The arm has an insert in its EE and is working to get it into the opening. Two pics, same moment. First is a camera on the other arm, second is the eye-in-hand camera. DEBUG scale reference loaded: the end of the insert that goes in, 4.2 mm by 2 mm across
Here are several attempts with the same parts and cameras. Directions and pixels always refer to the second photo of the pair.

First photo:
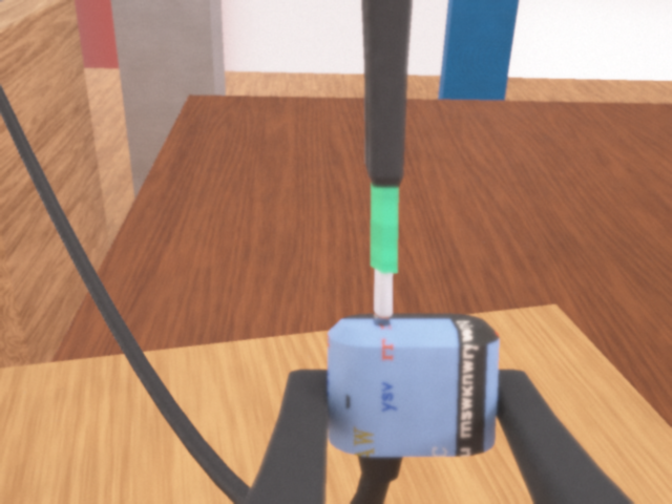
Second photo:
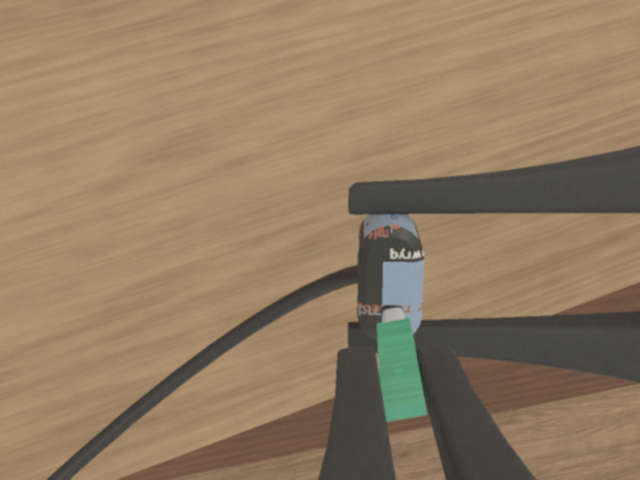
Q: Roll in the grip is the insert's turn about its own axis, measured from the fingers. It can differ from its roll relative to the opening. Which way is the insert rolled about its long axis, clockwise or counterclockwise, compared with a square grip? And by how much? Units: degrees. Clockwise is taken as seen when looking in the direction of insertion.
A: counterclockwise, 12.2 degrees
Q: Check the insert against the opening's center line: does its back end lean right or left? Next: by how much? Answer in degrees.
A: 0.0 degrees
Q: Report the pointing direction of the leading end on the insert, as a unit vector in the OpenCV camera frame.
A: [0.06, -0.27, 0.96]

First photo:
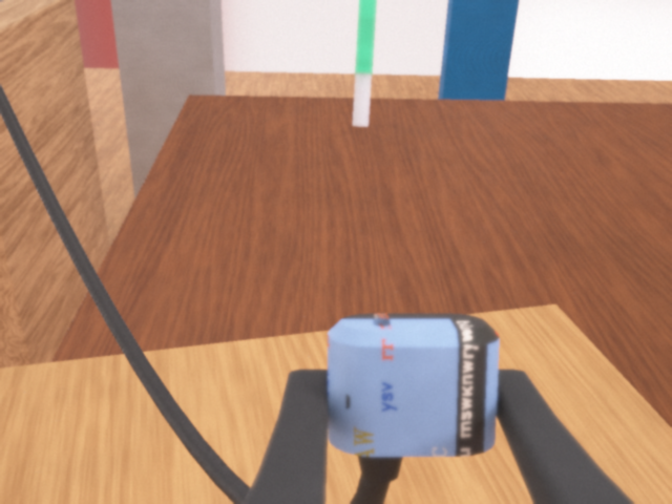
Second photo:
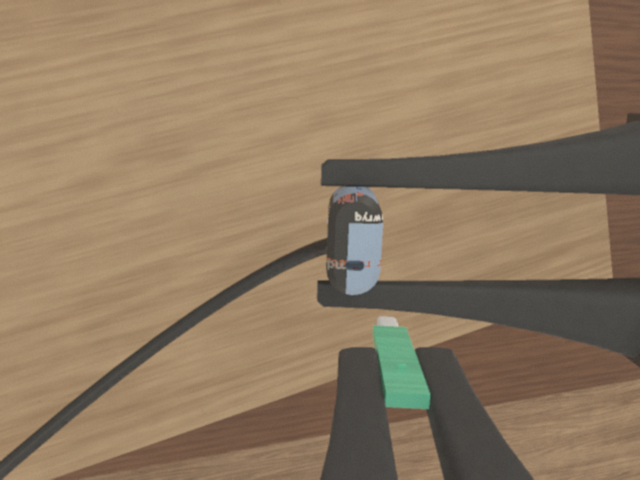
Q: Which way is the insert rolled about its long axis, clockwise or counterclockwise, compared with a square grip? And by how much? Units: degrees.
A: clockwise, 3.1 degrees
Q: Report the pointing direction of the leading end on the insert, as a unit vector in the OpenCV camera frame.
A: [0.01, -0.18, 0.98]
